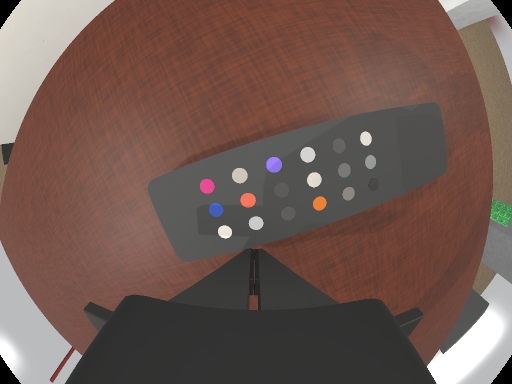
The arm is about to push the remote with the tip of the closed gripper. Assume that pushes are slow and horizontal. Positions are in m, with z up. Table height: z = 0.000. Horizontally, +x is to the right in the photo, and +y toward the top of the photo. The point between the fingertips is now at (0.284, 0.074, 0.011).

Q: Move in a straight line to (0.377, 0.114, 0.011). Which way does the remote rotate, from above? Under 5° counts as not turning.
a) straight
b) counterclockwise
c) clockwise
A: a

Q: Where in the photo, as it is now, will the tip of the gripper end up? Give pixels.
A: (402, 187)

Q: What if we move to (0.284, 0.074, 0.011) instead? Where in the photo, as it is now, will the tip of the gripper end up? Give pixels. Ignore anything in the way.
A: (254, 255)
